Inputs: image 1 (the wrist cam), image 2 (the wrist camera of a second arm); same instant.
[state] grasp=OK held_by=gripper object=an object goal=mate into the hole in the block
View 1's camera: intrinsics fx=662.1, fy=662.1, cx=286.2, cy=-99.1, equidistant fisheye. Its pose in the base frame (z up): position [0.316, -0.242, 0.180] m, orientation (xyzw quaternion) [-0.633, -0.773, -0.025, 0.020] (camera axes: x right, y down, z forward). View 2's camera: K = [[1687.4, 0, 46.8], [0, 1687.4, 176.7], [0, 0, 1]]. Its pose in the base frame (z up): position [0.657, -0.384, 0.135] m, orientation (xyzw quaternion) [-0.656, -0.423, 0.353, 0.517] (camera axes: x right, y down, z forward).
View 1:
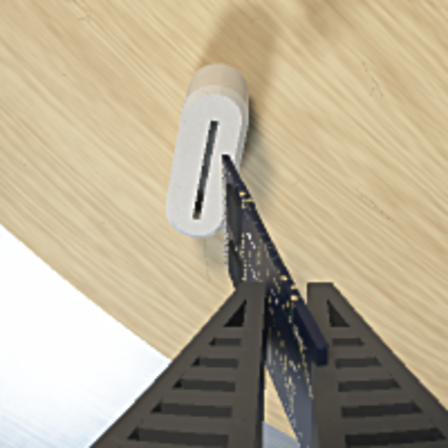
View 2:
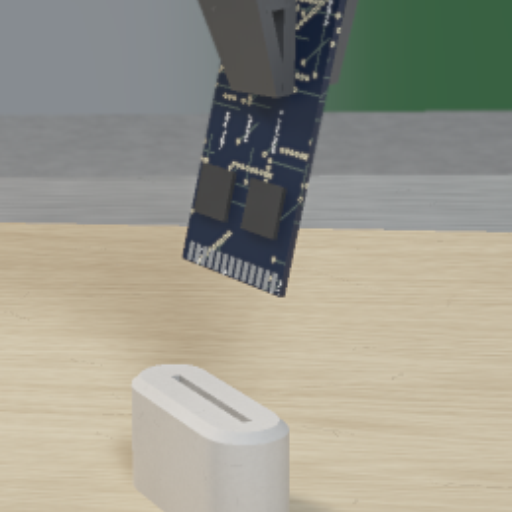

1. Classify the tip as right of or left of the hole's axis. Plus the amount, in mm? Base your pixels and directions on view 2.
4 mm right
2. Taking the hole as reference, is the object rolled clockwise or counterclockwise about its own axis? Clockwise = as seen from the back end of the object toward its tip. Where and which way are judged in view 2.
Counterclockwise
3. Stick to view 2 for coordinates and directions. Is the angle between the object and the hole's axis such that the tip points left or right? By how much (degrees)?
11 degrees left
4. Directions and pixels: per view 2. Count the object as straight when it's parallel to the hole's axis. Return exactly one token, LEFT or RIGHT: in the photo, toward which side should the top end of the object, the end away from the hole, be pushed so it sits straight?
LEFT
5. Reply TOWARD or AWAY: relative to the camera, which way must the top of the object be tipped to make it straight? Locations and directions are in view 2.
TOWARD
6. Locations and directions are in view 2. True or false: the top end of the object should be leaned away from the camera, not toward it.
False
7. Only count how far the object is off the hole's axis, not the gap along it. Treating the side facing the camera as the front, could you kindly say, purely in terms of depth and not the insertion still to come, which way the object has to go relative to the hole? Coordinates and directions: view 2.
Toward the front
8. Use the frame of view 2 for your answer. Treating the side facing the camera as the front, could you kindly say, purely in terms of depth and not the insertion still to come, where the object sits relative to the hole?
Behind it
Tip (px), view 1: (226, 210)
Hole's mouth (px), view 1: (204, 171)
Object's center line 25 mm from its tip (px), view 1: (253, 272)
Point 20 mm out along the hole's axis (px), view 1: (200, 206)
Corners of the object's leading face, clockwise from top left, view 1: (221, 154), (228, 154), (231, 260), (224, 261)
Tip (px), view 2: (231, 277)
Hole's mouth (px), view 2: (209, 397)
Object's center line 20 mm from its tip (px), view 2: (252, 174)
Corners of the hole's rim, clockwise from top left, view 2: (170, 376), (179, 374), (252, 420), (242, 422)
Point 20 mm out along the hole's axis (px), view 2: (209, 297)
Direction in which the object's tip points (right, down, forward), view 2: [-0.18, 0.97, 0.13]
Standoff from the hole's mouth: 23 mm
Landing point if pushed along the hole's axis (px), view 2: (231, 390)
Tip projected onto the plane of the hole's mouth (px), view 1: (228, 170)
